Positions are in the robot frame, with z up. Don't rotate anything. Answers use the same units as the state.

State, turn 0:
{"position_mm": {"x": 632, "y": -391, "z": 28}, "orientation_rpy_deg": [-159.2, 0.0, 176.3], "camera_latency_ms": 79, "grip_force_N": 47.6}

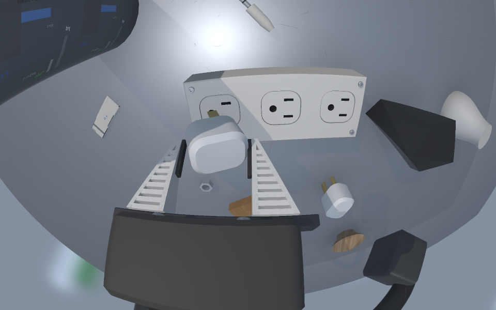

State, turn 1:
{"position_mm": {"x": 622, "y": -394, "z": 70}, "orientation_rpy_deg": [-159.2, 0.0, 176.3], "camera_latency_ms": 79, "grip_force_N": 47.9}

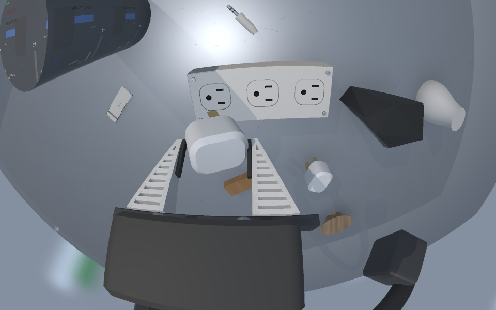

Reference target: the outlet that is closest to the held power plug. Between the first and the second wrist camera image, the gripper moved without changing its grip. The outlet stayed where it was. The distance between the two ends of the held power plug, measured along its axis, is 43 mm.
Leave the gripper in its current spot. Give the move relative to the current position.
{"x": 0, "y": 0, "z": 0}
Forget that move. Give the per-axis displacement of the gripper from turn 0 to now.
{"x": -10, "y": -3, "z": 42}
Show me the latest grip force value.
47.9 N
